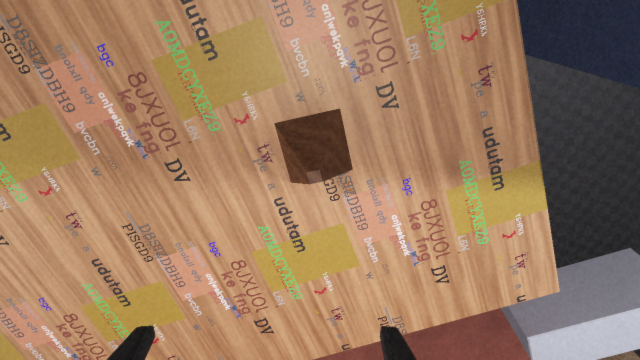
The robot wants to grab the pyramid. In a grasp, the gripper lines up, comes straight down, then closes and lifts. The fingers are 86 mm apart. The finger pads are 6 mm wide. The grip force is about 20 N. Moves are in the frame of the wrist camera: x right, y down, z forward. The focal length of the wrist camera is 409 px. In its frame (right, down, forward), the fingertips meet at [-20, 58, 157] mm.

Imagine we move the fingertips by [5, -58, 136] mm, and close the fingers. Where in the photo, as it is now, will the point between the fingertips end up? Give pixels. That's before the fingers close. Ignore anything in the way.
[299, 179]

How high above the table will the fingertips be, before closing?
36 mm

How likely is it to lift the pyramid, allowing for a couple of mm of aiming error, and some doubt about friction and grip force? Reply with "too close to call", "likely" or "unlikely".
too close to call
